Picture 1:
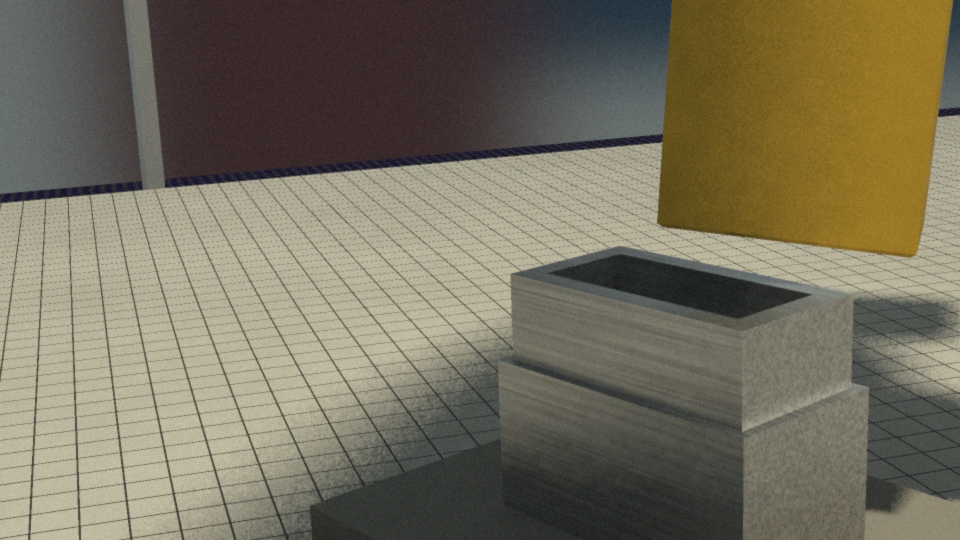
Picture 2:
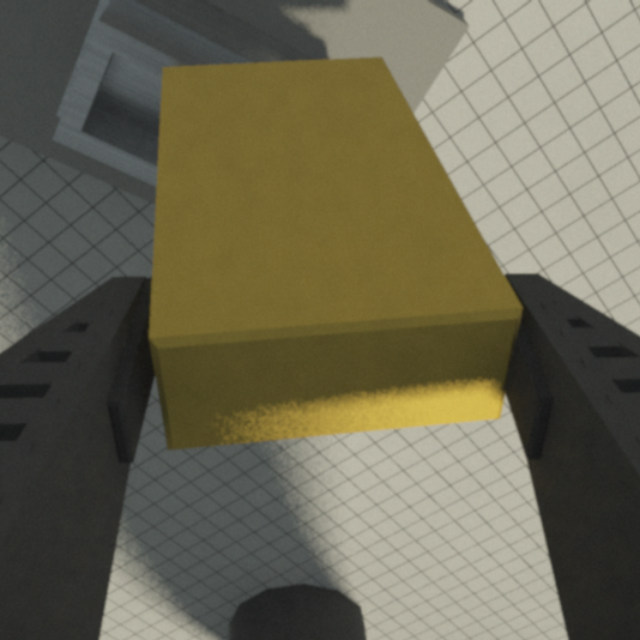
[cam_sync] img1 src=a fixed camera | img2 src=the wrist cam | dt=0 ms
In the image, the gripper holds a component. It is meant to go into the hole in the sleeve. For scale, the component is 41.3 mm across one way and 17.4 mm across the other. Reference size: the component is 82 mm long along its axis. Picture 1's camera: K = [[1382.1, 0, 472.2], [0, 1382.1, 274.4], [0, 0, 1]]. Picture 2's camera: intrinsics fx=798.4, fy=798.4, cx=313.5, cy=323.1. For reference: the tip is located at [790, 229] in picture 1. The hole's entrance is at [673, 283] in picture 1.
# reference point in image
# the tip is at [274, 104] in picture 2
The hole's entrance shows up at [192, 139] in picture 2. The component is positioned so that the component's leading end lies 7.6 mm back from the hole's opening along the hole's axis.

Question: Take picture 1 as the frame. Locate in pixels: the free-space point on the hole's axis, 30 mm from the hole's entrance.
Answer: [672, 102]
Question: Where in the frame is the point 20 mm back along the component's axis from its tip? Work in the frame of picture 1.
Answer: [802, 111]
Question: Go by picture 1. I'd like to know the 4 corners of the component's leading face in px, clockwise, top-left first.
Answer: [683, 204], [917, 231], [910, 257], [662, 227]
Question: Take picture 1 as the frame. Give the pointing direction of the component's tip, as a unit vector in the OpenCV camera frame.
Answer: [-0.02, 0.95, 0.32]
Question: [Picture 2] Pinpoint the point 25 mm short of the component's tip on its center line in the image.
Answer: [288, 162]
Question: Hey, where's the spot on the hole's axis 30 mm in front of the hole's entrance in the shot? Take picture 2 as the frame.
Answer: [179, 205]
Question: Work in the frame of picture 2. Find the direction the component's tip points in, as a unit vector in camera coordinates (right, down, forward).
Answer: [-0.13, -0.61, 0.78]
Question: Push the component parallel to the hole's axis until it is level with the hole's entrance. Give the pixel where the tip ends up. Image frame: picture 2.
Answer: [274, 90]
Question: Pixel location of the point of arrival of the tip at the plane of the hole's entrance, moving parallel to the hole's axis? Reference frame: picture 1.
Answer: [789, 273]
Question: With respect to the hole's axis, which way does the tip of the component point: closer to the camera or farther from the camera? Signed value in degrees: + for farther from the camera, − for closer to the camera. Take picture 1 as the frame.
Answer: 3
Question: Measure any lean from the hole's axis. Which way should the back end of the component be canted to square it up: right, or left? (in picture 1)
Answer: It should be canted left.
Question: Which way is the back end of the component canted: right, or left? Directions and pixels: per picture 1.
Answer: It's canted right.
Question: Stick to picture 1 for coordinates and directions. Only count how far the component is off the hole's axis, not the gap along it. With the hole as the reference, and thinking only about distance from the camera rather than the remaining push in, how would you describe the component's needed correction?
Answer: Closer to the camera
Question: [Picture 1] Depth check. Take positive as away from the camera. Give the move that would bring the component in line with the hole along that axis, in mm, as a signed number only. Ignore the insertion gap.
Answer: -7
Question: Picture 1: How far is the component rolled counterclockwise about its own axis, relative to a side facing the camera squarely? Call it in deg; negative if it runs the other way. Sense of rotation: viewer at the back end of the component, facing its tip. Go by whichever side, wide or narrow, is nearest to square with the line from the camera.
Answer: -7
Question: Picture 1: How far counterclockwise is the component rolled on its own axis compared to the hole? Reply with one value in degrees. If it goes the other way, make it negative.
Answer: 29
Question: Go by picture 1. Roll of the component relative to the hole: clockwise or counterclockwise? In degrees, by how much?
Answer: 29° counterclockwise
